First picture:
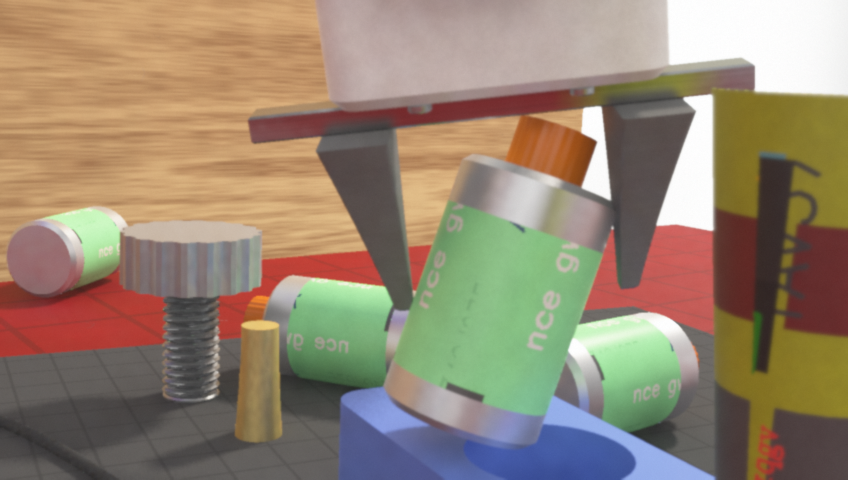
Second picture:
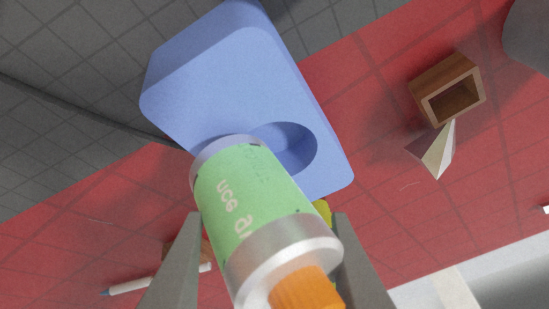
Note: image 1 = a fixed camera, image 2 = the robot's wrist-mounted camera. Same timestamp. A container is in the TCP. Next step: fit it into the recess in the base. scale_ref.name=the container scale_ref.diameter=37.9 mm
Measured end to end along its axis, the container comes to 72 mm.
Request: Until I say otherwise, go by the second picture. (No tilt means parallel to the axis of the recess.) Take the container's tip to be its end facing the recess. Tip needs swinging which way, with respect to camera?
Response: Toward the camera.
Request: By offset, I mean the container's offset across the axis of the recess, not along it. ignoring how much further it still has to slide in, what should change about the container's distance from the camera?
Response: make it farther
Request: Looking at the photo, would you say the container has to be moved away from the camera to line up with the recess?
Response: Yes
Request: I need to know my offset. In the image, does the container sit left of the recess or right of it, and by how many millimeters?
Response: Left of it, 21.7 mm
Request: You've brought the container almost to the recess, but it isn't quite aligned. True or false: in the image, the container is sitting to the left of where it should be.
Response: True
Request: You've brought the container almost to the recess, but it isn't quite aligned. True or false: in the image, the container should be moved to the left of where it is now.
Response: False
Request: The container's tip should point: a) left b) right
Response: b
